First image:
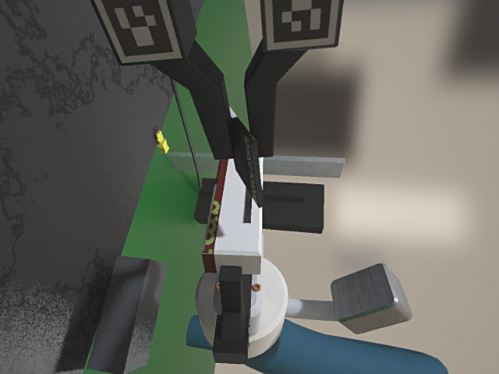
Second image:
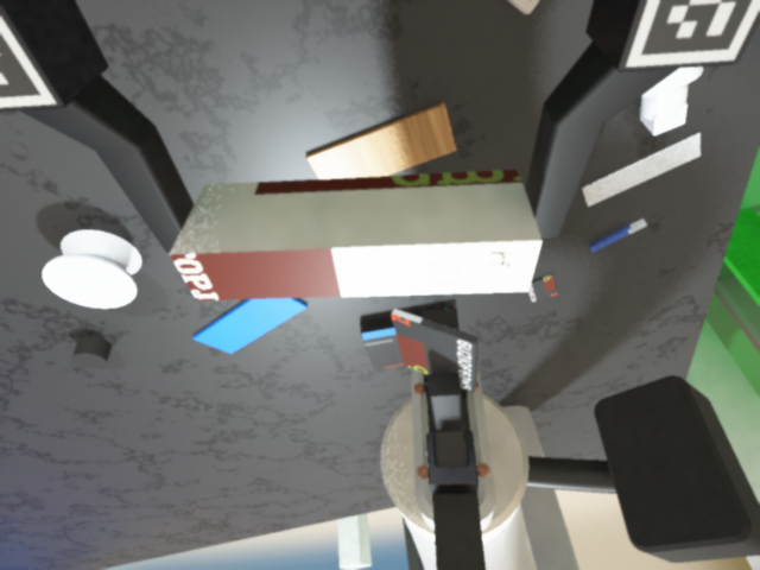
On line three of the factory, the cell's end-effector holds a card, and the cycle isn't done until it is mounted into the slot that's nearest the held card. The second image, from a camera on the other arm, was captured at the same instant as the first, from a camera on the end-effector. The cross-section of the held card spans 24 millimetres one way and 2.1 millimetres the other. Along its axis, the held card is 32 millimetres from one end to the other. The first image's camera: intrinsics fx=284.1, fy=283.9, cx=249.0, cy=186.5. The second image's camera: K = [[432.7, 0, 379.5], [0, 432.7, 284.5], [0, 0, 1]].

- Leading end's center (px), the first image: (248, 187)
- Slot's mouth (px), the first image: (247, 202)
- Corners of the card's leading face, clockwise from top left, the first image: (235, 170), (239, 168), (263, 206), (259, 208)
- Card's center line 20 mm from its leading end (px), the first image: (242, 150)
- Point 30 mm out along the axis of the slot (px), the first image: (247, 150)
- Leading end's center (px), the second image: (433, 324)
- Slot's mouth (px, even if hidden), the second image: (397, 276)
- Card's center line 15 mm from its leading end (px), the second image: (436, 351)
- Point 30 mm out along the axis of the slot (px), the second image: (401, 348)
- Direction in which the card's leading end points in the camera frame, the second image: [-0.16, -0.59, -0.79]
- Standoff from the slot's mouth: 18.0 mm
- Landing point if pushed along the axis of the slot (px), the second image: (434, 278)
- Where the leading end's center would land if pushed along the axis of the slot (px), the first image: (248, 216)

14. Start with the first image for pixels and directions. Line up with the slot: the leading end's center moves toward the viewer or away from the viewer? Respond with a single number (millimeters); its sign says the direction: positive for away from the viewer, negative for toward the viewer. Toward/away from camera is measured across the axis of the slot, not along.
+8.6

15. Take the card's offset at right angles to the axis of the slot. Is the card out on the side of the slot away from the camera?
No

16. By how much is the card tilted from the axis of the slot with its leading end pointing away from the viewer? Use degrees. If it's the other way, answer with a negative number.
+5

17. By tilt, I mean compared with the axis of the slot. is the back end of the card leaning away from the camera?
no

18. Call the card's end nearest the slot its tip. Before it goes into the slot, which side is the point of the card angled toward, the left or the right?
It's angled toward the right.

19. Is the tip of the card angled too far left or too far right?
Too far right

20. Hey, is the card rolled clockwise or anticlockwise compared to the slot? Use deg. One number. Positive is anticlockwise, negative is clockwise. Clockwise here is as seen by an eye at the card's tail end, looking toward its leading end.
+26

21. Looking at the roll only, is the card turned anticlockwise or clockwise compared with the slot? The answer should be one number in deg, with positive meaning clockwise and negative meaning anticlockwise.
-26

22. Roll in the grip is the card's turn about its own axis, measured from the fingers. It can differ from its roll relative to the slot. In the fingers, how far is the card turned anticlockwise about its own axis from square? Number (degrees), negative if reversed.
+26

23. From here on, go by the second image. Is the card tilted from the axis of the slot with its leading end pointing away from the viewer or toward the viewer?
Toward

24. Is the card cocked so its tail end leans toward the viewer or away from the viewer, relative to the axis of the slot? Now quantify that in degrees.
6° away
